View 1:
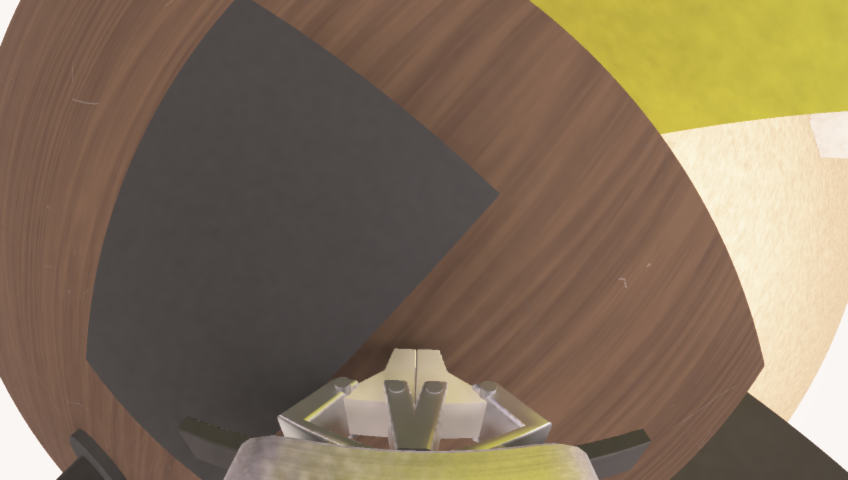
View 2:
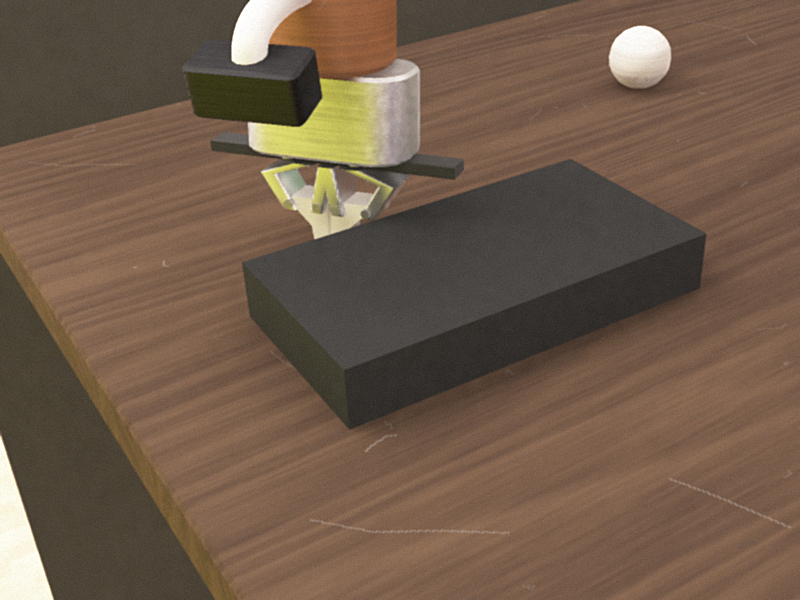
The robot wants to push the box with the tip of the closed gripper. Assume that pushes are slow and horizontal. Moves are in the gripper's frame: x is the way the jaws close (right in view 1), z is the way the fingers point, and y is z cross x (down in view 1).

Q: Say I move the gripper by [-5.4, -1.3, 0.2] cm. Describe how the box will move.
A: It slides along with almost no turn.

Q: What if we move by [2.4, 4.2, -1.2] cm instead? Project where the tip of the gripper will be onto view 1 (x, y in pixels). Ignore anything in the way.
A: [473, 460]

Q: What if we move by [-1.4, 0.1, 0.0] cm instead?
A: [375, 367]

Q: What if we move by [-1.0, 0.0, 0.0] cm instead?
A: [386, 366]
